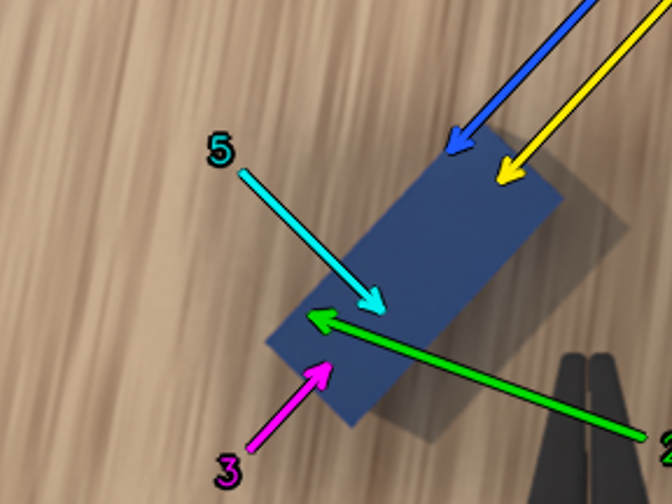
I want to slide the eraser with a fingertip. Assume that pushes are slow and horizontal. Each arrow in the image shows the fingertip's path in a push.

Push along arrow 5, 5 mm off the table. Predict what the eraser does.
It slides, and turns counterclockwise by about 35° (seen from above).
